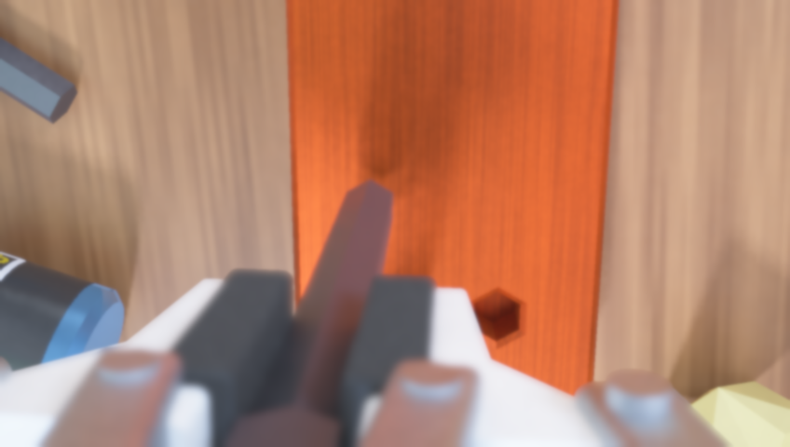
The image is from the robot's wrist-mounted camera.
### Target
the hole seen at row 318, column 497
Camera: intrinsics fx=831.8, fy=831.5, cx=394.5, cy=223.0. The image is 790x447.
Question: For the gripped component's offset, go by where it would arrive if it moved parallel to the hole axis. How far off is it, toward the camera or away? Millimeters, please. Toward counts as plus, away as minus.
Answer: +23.7 mm
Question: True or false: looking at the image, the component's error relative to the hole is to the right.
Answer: False
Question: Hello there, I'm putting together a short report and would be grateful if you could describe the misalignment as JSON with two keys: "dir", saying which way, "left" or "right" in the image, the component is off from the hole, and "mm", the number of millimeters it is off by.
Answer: {"dir": "left", "mm": 23.2}
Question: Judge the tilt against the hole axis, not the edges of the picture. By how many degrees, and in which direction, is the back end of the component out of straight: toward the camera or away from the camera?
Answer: 2.0°, away from the camera
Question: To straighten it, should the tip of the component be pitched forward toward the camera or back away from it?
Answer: The tip should be pitched back away from the camera.
